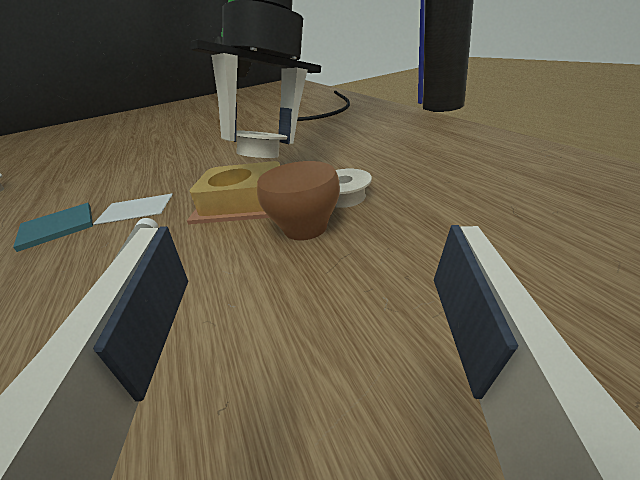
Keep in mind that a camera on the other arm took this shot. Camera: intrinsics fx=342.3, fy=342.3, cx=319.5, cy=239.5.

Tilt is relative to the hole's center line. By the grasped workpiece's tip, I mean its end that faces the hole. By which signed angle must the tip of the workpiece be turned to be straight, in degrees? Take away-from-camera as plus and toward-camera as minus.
+9.2°
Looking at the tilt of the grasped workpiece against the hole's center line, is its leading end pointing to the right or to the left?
Left
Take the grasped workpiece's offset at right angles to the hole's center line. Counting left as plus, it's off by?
-28.9 mm
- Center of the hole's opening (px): (229, 177)
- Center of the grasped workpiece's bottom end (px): (257, 154)
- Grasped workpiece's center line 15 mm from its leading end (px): (258, 136)
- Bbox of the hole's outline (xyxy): [207, 168, 251, 186]
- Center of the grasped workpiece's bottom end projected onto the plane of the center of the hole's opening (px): (262, 172)
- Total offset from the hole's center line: 29.8 mm
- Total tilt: 18.3°
